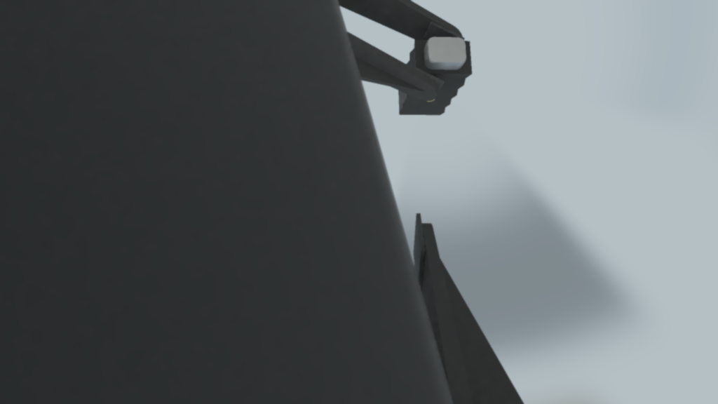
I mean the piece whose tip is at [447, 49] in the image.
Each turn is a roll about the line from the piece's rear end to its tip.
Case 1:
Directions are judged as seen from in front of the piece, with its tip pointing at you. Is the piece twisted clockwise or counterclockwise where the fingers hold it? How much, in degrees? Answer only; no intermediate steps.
counterclockwise, 27 degrees

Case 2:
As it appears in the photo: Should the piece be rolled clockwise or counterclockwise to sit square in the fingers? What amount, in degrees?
clockwise, 27 degrees

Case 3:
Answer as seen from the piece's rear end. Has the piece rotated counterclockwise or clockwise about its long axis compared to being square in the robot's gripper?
clockwise

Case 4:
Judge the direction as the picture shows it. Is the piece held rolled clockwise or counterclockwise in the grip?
counterclockwise
